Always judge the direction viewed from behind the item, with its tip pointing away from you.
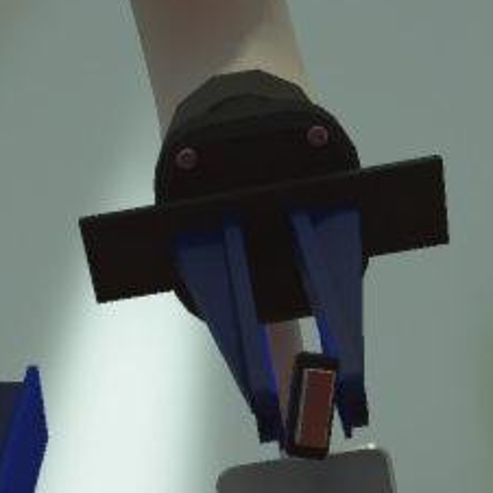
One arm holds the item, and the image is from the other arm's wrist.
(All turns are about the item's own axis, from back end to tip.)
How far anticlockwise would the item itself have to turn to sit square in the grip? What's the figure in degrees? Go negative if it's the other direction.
-16.6
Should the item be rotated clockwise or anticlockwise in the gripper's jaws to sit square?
clockwise
